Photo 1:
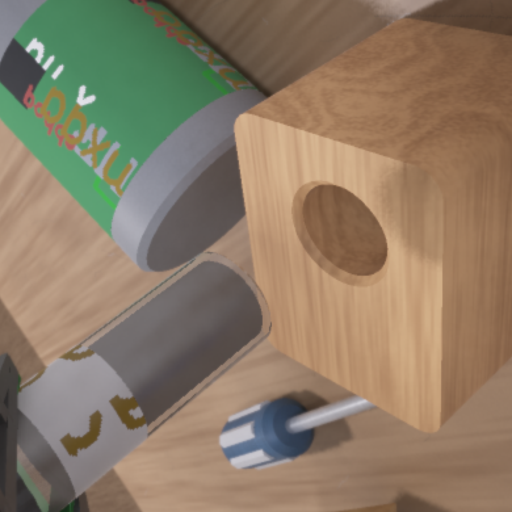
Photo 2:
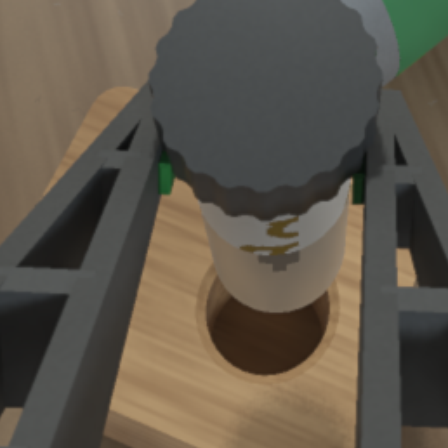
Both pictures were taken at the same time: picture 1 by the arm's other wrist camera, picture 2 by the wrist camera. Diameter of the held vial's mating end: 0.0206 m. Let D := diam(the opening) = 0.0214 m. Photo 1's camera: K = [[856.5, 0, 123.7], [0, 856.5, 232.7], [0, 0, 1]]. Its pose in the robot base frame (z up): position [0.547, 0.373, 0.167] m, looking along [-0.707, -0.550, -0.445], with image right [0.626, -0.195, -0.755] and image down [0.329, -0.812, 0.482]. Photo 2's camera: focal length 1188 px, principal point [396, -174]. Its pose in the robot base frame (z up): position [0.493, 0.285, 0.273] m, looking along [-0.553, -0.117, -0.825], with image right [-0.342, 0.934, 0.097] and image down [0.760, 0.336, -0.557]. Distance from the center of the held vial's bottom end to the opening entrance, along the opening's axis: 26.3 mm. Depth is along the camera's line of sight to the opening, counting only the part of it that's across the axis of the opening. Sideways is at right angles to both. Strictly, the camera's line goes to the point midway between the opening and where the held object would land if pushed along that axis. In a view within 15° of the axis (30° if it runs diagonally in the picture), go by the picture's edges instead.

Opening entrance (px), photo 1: [338, 234]
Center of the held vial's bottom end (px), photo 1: [234, 294]
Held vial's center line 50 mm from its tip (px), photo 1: [28, 456]
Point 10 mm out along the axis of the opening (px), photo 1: [305, 259]
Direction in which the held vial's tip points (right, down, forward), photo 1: [0.75, -0.51, 0.42]
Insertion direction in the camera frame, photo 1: [0.75, -0.48, 0.44]
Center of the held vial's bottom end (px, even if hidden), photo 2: [279, 244]
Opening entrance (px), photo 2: [268, 306]
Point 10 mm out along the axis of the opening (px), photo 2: [268, 292]
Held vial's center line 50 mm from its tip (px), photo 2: [270, 127]
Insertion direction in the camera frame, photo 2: [-0.10, 0.56, 0.82]
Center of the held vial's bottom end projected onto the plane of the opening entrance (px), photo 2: [276, 284]
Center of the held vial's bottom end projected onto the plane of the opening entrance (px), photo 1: [323, 228]
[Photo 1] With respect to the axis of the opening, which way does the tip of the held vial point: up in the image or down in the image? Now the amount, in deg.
Up, 2 degrees
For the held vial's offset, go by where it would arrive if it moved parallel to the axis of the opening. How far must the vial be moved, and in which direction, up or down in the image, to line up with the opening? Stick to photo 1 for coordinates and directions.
2.7 mm down
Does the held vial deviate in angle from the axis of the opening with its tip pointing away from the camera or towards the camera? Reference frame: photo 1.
Towards
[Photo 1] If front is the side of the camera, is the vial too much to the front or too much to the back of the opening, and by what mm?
Too much to the back, 2.7 mm.
